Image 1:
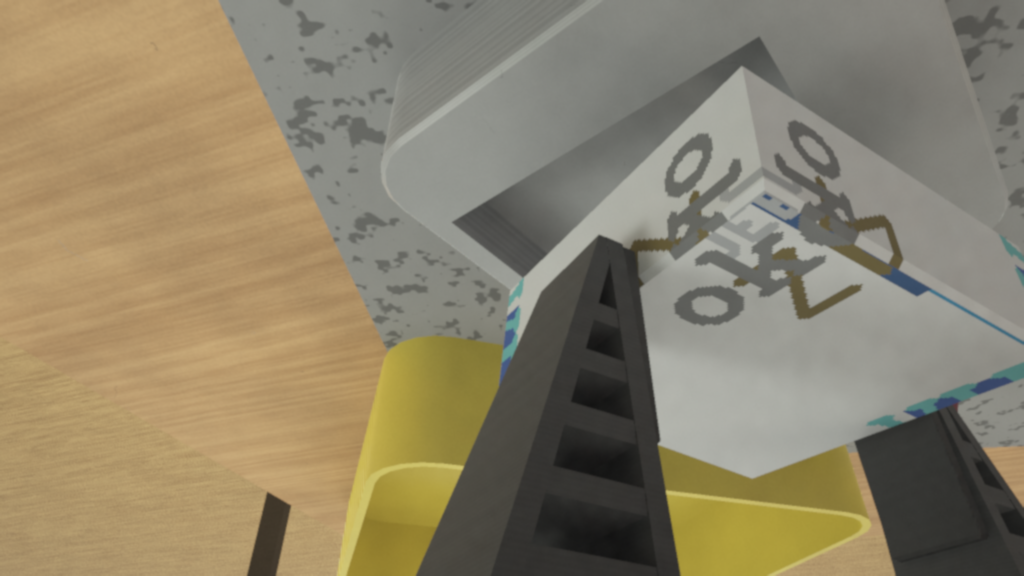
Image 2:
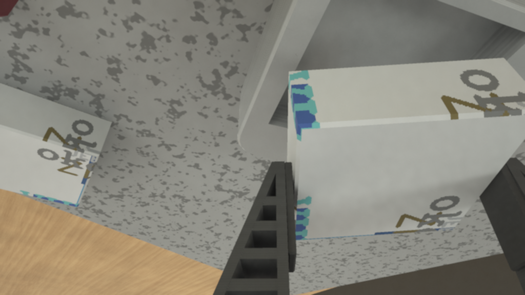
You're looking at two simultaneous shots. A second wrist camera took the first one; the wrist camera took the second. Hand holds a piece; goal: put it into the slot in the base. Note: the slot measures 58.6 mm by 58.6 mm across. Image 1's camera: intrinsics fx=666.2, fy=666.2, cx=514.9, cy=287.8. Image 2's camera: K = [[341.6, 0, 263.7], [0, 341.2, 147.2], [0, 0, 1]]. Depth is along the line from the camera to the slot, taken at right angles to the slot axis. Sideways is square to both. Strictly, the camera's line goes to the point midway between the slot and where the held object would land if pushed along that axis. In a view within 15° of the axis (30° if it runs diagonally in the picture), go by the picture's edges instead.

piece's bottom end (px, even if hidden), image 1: (740, 266)
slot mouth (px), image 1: (674, 238)
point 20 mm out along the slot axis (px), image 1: (690, 326)
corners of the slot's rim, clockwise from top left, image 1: (451, 222), (759, 36), (886, 253), (624, 356)
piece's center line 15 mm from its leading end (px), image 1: (751, 342)
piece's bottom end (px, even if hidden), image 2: (373, 135)
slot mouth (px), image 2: (383, 85)
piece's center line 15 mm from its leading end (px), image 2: (387, 172)
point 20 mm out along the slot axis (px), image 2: (397, 132)
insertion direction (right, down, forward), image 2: [0.01, -0.79, 0.62]
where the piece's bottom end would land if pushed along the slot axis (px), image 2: (366, 107)
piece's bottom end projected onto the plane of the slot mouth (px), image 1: (725, 211)
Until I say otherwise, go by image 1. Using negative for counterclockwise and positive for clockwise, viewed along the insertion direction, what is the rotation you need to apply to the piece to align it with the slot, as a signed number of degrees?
+20°
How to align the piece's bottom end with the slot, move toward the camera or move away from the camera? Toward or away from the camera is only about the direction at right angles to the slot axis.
away
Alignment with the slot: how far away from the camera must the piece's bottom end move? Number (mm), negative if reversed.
3.9
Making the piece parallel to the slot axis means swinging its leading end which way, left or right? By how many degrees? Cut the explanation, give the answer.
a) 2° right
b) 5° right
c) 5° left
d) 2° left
c
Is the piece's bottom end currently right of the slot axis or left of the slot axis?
right
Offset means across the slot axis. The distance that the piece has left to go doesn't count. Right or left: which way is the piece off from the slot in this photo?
It's off to the right.
